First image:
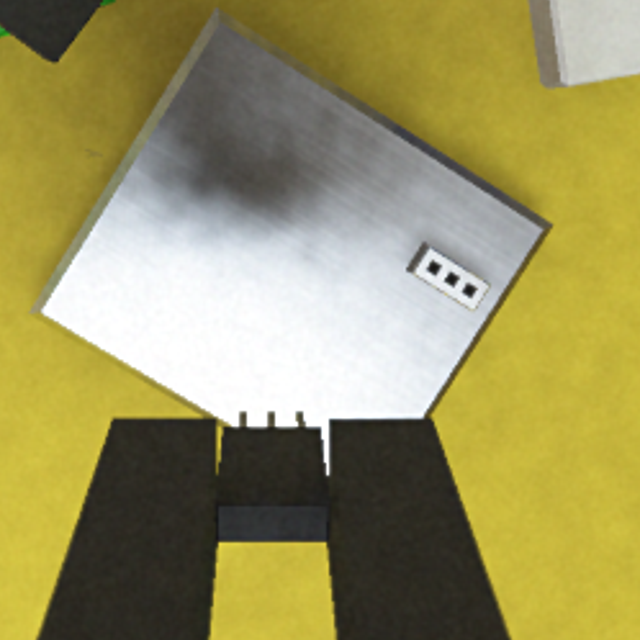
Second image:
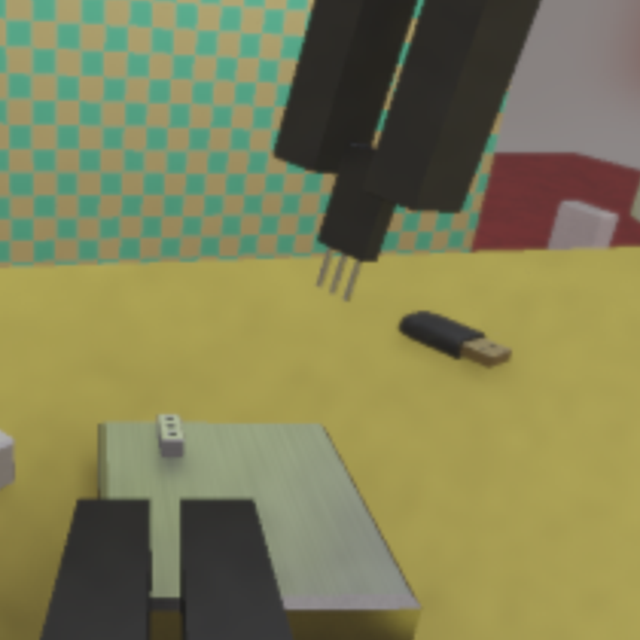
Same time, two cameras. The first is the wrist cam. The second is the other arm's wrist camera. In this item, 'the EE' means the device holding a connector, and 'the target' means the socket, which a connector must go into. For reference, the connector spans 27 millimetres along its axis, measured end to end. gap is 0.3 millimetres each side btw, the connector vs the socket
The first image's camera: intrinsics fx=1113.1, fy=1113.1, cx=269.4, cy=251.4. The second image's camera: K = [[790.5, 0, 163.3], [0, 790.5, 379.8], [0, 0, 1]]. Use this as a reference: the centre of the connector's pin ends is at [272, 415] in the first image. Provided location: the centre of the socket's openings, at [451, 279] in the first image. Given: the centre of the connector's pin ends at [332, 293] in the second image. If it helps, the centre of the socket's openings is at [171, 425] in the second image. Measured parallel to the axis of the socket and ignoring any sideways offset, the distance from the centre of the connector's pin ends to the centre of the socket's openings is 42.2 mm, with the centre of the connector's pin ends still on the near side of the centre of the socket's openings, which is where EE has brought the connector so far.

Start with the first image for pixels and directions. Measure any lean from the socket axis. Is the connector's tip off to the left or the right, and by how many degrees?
The right, 4°

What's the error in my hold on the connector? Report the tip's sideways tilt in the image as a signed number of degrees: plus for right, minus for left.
4°

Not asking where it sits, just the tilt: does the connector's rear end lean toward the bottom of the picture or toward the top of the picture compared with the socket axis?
Down

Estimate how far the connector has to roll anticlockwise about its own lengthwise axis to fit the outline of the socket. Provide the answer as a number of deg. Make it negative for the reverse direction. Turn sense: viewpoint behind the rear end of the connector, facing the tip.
-32

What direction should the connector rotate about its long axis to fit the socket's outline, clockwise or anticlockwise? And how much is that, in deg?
Clockwise, 32 degrees

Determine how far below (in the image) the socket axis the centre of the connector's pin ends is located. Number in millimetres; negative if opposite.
10.6

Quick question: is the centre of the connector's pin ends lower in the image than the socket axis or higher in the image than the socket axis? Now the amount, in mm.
Lower, 10.6 mm
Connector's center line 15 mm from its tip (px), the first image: [272, 468]
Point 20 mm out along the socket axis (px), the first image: [484, 299]
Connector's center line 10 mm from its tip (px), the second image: [348, 243]
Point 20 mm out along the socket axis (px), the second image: [177, 349]
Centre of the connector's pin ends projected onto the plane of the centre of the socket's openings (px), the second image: [301, 478]
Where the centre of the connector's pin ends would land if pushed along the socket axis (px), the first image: [252, 346]

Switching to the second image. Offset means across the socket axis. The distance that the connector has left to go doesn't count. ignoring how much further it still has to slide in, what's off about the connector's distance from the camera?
it's too close

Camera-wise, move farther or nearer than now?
Farther
